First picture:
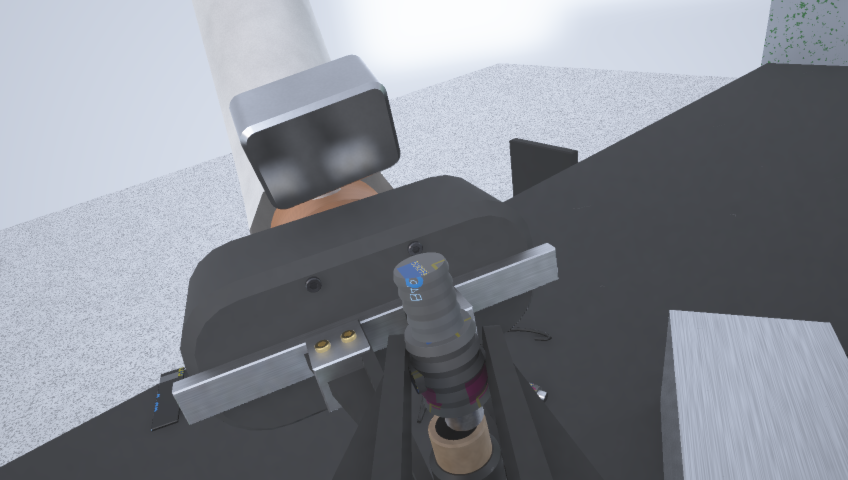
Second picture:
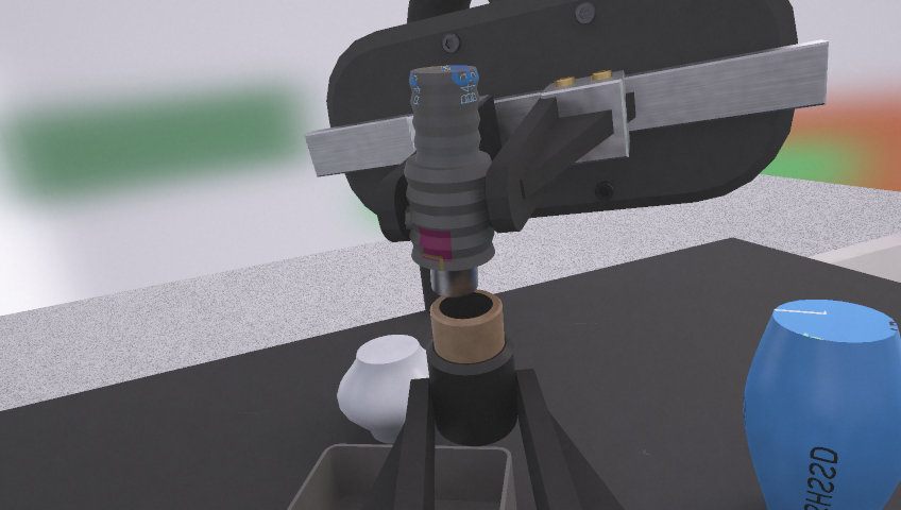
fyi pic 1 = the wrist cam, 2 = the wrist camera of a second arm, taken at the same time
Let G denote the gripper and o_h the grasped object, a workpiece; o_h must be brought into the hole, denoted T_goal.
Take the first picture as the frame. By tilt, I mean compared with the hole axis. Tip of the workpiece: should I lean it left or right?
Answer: Left.
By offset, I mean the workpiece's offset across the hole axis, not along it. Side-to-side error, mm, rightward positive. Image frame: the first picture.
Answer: 1.9 mm
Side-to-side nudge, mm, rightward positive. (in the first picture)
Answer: -1.9 mm
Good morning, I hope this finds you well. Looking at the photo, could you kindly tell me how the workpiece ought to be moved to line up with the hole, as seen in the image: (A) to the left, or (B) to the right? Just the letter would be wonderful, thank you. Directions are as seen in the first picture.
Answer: A
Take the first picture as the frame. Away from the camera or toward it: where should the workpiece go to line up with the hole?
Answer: Away from it
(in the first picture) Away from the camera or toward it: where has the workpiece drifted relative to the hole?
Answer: Toward it
